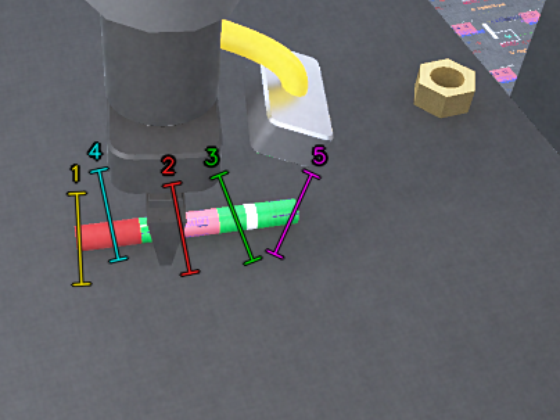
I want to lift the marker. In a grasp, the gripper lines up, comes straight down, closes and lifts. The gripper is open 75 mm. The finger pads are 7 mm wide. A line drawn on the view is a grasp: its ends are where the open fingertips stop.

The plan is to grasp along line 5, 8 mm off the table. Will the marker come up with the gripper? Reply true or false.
false
